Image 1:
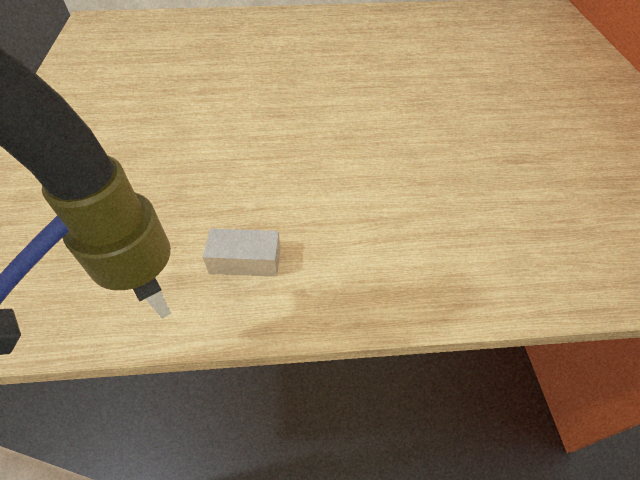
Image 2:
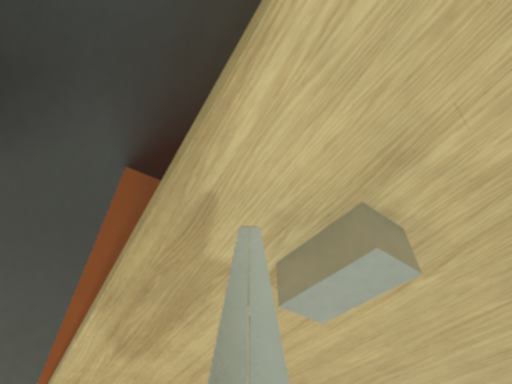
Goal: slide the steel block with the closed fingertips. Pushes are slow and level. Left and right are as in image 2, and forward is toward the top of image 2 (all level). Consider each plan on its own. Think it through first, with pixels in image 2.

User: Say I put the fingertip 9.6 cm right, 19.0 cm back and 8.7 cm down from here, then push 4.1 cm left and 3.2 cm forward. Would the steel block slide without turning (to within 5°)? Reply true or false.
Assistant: Center of mass: (340, 267)
Path: (350, 286) to (312, 268)
Looking along the push, its line passes 3.1 cm left of the center of mass.
Pushing on the left turns it clockwise.
Answer: false

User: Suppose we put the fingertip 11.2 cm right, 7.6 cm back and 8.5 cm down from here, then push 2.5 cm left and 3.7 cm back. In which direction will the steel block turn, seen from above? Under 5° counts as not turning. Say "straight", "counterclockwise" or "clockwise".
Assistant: Center of mass: (340, 267)
Path: (400, 207) to (356, 238)
Looking along the push, its line passes 0.1 cm right of the center of mass.
That leaves almost no lever to turn it.
Answer: straight

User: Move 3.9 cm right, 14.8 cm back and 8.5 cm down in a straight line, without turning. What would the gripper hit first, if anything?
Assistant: Path of the gripper's tip: (249, 233) to (295, 263)
Height above the table: 9.2 cm to 0.7 cm
After 15.1 cm, a finger hits the steel block at (303, 292).
Answer: The steel block

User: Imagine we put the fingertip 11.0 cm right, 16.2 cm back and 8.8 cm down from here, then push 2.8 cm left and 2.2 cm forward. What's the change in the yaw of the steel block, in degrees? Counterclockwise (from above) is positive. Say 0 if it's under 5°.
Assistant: Center of mass: (340, 267)
Path: (370, 268) to (344, 255)
Looking along the push, its line passes 0.1 cm left of the center of mass.
That leaves almost no lever to turn it.
Answer: 0

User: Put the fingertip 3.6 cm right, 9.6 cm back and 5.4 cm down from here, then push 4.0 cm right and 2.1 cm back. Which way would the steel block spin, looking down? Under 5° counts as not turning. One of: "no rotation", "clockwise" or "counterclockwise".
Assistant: Center of mass: (340, 267)
Path: (300, 259) to (349, 274)
Looking along the push, its line passes 1.4 cm left of the center of mass.
Pushing on the left turns it clockwise.
Answer: clockwise

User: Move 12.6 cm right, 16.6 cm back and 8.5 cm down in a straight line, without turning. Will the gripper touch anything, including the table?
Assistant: Path of the gripper's tip: (249, 233) to (388, 273)
Height above the table: 9.2 cm to 0.7 cm
After 13.0 cm, a finger hits the steel block at (352, 267).
Answer: Yes.
